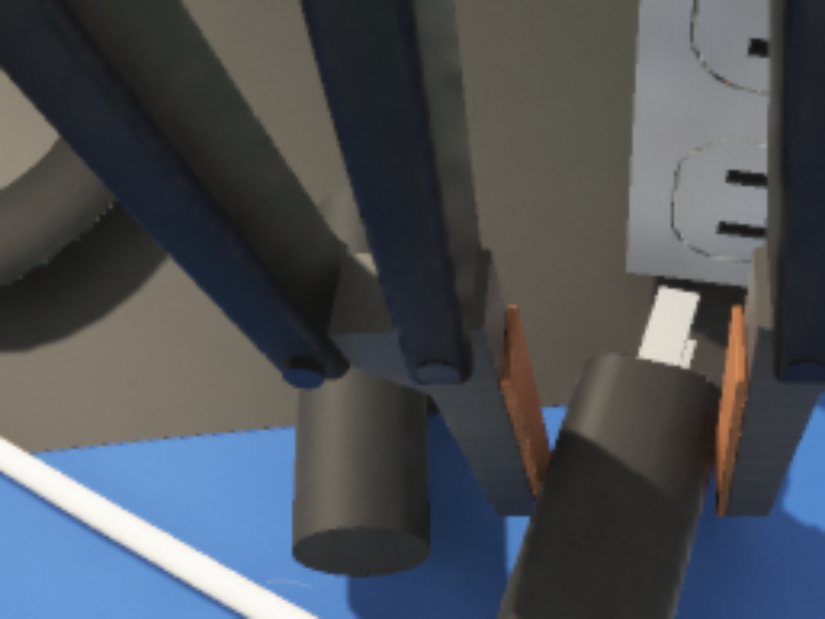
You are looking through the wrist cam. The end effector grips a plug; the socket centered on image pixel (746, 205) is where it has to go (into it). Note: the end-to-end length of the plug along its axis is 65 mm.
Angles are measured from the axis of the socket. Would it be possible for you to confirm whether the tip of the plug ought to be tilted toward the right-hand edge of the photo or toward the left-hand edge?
It ought to be tilted toward the left-hand edge.

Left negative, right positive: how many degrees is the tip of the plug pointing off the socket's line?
8°

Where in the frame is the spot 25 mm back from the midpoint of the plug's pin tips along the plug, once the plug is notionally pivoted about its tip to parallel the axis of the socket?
(663, 451)

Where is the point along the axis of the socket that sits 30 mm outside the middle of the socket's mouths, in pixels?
(735, 363)

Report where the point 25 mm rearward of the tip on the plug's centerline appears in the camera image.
(640, 445)

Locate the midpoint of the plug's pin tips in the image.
(679, 315)

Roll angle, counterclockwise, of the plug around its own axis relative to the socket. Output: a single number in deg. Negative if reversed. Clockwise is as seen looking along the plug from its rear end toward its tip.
3

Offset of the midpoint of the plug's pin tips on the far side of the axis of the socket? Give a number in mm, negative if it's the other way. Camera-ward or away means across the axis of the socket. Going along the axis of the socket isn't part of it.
12.9

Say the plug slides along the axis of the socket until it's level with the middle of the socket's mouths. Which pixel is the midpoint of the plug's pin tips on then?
(686, 249)

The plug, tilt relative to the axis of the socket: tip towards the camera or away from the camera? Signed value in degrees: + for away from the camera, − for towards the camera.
2

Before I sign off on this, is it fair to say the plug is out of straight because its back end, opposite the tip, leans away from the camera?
No

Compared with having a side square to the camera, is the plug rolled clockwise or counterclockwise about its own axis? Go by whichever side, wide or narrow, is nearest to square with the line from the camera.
counterclockwise

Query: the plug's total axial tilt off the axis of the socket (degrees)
8
